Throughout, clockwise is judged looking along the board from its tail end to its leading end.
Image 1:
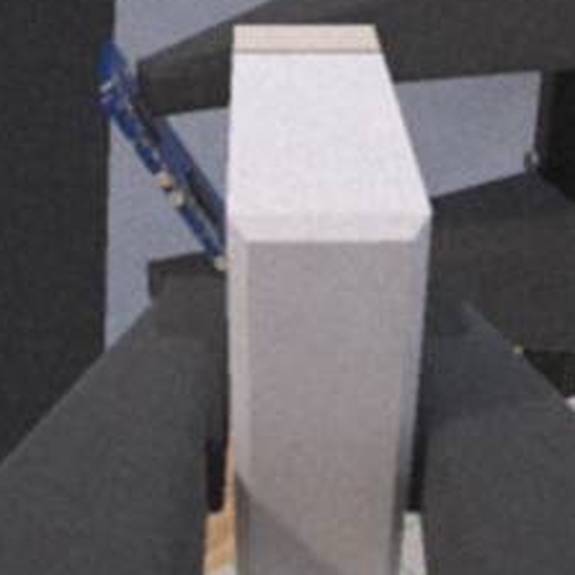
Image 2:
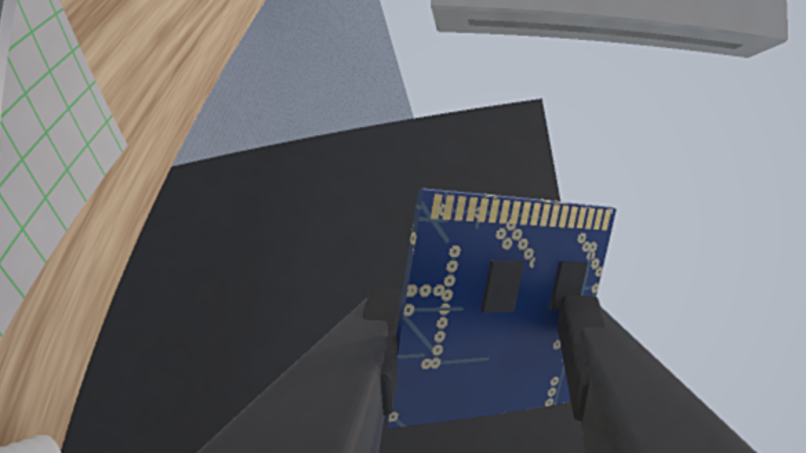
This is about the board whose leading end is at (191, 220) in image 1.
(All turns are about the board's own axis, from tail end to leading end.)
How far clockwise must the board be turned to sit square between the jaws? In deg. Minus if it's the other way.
-31

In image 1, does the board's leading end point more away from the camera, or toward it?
Toward
